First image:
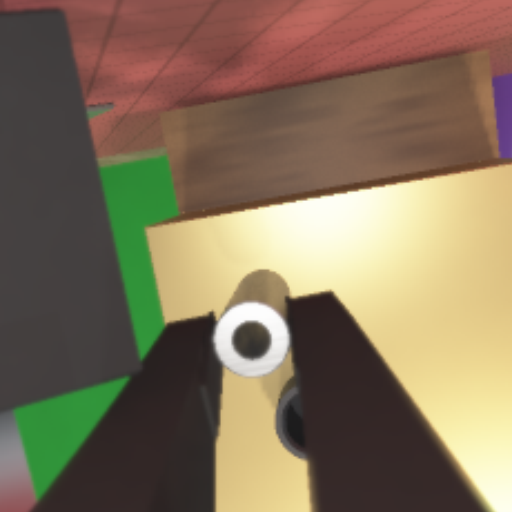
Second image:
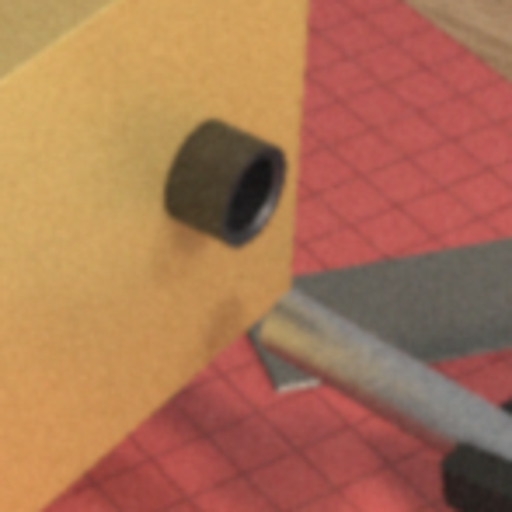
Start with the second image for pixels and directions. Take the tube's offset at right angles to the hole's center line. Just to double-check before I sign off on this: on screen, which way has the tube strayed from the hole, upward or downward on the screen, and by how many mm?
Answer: Downward, 17.4 mm
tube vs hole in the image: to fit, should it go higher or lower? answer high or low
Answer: high
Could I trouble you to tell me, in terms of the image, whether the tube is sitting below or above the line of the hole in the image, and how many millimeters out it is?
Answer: Below, 17.4 mm
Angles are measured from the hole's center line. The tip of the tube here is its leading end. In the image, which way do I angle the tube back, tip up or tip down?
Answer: Tip down
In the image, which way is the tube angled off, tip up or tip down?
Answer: Tip up
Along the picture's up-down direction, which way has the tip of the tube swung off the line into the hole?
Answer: Upward
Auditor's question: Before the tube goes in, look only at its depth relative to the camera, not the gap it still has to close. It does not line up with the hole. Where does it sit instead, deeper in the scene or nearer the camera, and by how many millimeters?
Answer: Deeper in the scene, 25.9 mm
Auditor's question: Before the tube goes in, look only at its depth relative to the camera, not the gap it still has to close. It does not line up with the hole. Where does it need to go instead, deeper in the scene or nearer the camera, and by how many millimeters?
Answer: Nearer the camera, 25.9 mm
